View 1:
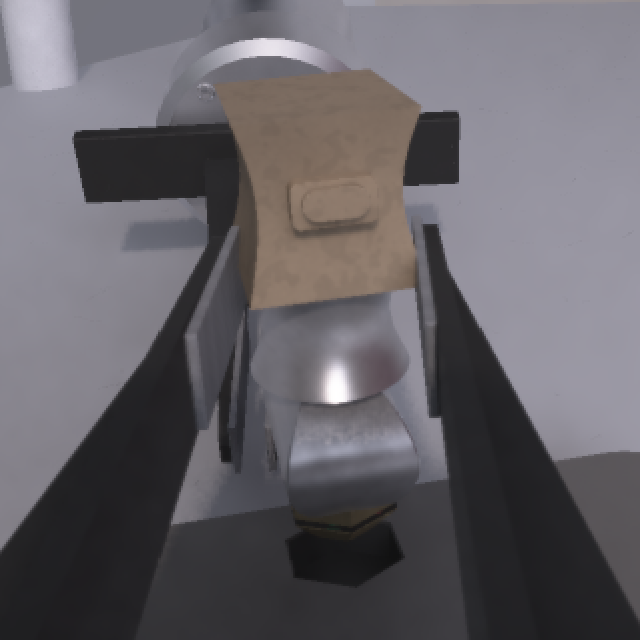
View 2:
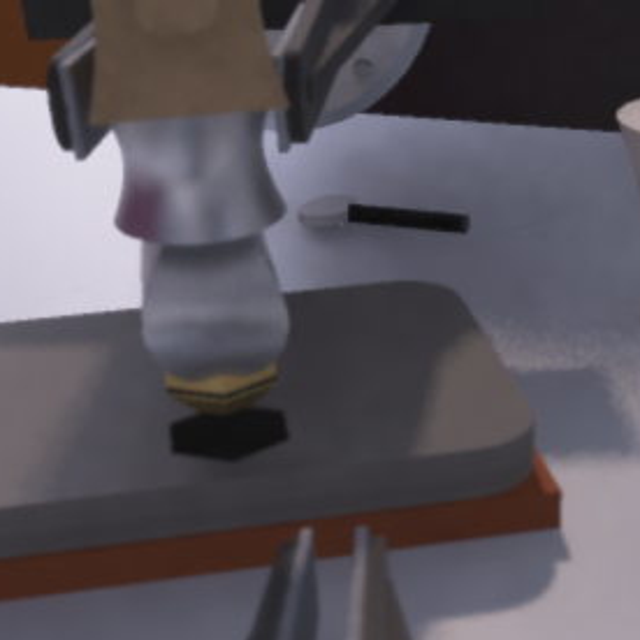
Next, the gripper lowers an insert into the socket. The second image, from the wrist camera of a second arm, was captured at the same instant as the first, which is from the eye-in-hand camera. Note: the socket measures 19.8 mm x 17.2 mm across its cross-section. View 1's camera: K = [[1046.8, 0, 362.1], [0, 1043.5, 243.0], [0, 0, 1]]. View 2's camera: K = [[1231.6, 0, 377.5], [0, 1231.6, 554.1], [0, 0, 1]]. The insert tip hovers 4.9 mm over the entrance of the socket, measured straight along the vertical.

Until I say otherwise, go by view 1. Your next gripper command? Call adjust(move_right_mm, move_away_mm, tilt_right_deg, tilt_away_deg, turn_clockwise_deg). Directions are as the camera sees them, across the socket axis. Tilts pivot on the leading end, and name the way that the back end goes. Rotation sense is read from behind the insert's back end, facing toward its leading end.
adjust(-0.2, 0.4, 0, 0, 0)
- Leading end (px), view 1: (343, 524)
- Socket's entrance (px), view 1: (343, 548)
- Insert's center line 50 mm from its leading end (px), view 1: (319, 227)
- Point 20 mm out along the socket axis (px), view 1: (335, 439)
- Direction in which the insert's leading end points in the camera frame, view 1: [0.06, 0.95, 0.32]
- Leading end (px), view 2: (224, 401)
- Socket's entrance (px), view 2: (228, 431)
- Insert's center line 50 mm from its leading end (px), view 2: (180, 49)
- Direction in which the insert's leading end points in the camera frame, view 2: [0.05, 0.84, 0.54]
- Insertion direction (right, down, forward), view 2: [0.05, 0.84, 0.54]
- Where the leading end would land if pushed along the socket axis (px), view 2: (227, 430)
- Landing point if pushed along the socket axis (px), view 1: (345, 550)
